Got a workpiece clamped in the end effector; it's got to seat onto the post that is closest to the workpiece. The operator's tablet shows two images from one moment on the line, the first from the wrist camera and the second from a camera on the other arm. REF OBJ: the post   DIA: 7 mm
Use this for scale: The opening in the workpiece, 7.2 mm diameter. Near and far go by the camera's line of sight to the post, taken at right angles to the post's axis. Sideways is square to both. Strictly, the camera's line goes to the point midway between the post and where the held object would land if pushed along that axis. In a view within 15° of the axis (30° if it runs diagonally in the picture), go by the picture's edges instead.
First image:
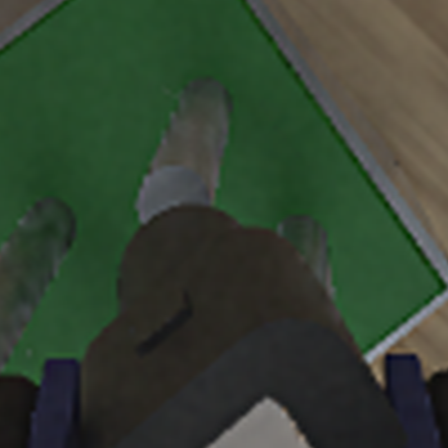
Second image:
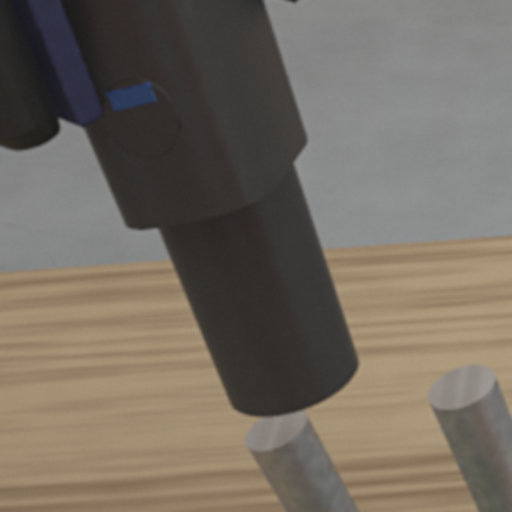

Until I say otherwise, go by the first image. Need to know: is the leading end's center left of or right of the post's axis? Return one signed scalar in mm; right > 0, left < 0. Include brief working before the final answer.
Leading end at (191, 283), post at (174, 205)
Gap along the axis ≈ 5.8 mm
Pushed straight on, it lands at (195, 265)
Its miss has a component of 20.9 px right
Scale that way ≈ 10.66 px/mm
Offset = 20.9 / 10.66 = 2.0 mm
So: 2.0

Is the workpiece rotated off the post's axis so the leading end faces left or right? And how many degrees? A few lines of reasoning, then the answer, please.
Leading end at (191, 283)
30 mm back along its center line: (223, 409)
If it were straight, that would be at (163, 408)
The difference has a component of 60.2 px right
At about 14.47 px/mm, that's 60.2 / 14.47 = 4.2 mm
Its back end leans asin(4.2 / 30) = 8° that way, so its leading end points left
So: 8 degrees left

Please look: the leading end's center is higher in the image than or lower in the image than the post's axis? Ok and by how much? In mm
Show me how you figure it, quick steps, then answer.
Leading end at (191, 283), post at (174, 205)
Gap along the axis ≈ 5.8 mm
Pushed straight on, it lands at (195, 265)
Its miss has a component of 59.3 px down in the image
Scale that way ≈ 11.65 px/mm
Offset = 59.3 / 11.65 = 5.1 mm
So: 5.1 mm lower
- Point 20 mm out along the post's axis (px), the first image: (155, 264)
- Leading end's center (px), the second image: (295, 382)
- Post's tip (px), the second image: (276, 428)
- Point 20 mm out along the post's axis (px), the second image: (183, 265)
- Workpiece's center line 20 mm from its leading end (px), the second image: (223, 187)
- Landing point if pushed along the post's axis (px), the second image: (319, 427)

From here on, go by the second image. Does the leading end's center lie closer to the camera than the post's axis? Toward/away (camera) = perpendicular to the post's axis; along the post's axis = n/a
Yes

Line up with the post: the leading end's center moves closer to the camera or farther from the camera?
Farther
